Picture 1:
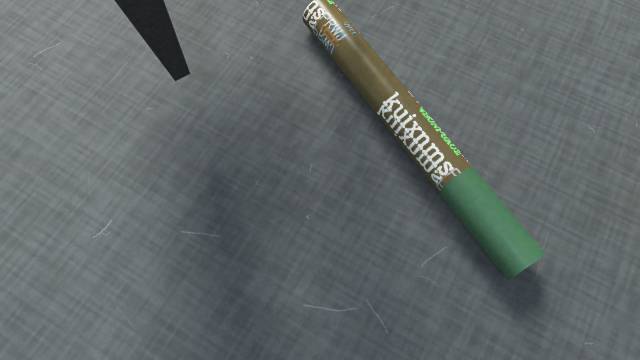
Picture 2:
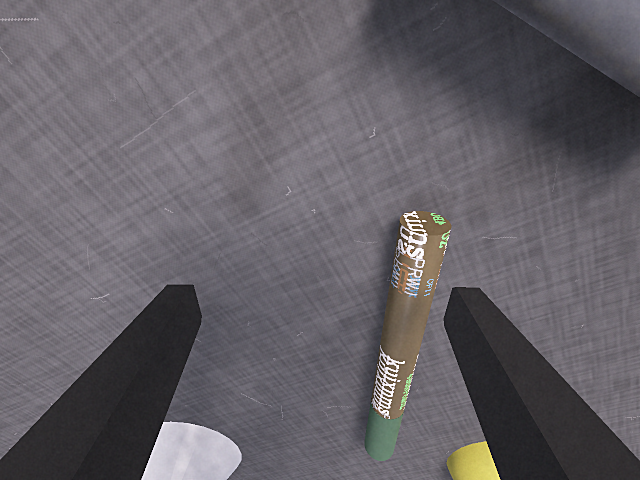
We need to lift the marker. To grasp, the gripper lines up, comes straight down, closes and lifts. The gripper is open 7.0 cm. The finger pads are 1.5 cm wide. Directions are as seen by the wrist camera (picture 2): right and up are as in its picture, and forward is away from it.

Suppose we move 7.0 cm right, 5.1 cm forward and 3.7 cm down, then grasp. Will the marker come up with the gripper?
No

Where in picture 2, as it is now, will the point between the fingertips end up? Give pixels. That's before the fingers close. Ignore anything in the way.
(482, 365)

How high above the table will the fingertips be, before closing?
0.8 cm
